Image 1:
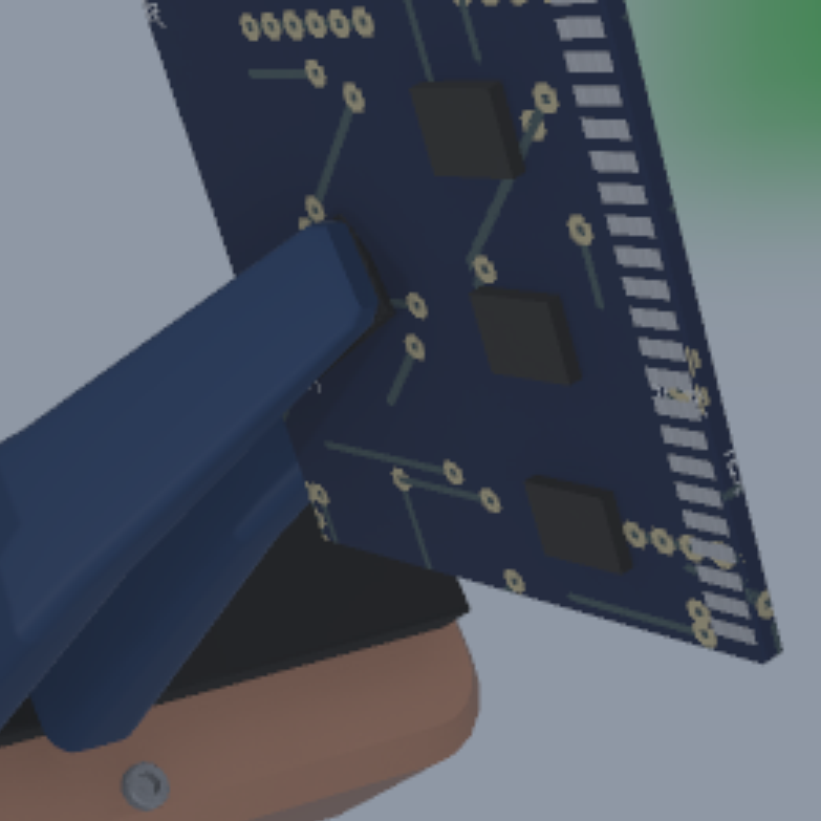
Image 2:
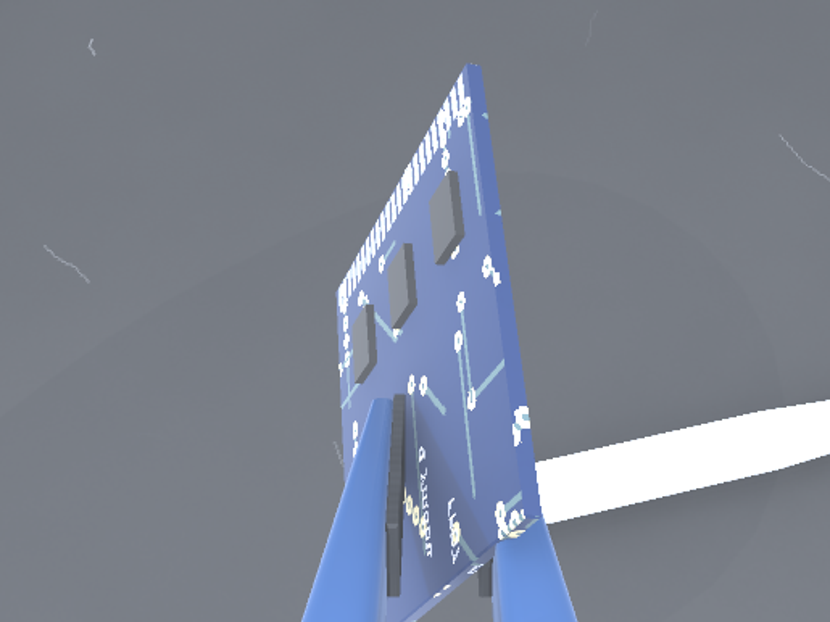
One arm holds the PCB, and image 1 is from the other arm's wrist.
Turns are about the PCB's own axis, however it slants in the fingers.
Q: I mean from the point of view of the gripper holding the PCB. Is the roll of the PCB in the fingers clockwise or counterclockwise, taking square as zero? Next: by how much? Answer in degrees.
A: Clockwise, 20°
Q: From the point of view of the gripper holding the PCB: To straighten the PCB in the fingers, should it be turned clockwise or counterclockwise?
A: Counterclockwise
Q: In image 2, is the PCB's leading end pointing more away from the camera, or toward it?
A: Away
